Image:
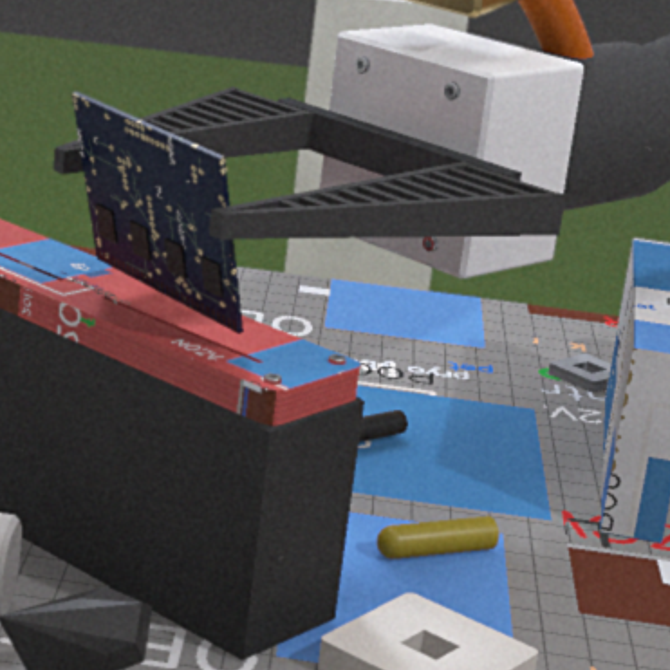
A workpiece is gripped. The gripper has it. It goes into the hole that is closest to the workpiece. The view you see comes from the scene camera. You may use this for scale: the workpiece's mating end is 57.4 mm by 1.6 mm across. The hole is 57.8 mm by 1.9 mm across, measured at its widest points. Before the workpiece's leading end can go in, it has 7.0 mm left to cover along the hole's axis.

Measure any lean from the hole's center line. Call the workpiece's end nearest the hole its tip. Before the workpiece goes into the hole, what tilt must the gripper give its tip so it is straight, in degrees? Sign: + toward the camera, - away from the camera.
+15°
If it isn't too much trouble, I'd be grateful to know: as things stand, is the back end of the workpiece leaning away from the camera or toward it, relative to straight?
Toward
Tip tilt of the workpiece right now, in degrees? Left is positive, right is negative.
-11°
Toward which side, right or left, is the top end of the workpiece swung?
left
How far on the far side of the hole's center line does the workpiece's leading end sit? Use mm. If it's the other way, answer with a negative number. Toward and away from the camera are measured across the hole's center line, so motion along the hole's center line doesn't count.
6.1
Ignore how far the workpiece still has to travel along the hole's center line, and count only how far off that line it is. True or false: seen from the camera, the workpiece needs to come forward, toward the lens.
True
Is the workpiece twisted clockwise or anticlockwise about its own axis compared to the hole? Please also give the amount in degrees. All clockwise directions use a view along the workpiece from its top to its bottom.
5° clockwise
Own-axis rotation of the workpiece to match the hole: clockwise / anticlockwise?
anticlockwise
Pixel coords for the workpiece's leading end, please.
[167, 294]
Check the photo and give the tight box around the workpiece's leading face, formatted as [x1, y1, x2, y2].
[98, 258, 241, 333]
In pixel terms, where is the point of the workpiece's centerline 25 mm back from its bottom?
[156, 213]
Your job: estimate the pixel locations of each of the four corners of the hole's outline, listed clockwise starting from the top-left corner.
[102, 298], [107, 296], [262, 361], [257, 362]
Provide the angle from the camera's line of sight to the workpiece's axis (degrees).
57
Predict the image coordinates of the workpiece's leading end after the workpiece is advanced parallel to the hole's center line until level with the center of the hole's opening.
[164, 319]
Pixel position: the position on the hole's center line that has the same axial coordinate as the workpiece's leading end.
[182, 303]
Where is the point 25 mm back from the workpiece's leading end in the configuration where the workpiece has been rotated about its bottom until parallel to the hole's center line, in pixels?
[176, 204]
